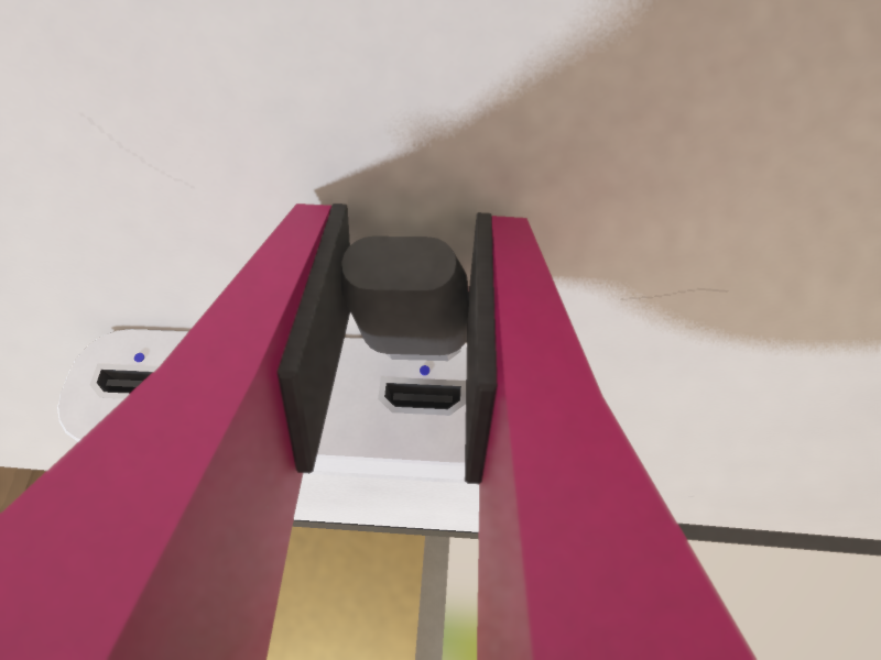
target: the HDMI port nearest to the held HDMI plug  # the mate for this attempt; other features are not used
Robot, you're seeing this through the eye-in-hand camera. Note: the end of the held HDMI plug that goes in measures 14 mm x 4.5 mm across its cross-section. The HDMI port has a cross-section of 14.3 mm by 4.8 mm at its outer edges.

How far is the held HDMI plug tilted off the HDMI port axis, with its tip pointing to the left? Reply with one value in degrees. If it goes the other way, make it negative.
-1
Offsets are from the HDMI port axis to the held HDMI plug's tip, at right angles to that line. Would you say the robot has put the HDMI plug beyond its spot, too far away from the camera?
Yes
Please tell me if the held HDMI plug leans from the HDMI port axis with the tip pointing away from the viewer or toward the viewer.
Away
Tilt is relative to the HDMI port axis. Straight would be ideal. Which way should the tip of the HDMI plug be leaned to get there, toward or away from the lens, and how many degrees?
Toward the lens, 6°
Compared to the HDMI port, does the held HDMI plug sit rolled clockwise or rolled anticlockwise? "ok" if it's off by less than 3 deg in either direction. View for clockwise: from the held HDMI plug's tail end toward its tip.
ok
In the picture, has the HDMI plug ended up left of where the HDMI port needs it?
No
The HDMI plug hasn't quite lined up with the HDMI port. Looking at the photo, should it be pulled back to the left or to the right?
It should be pulled back to the left.
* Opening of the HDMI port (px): [422, 396]
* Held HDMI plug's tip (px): [420, 348]
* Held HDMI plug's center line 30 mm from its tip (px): [400, 268]
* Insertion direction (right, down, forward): [0.06, 0.46, 0.88]
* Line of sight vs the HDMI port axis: 22 deg
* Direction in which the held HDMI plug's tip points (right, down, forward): [0.06, 0.37, 0.93]
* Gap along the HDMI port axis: 12 mm
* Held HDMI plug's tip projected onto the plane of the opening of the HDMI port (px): [426, 375]
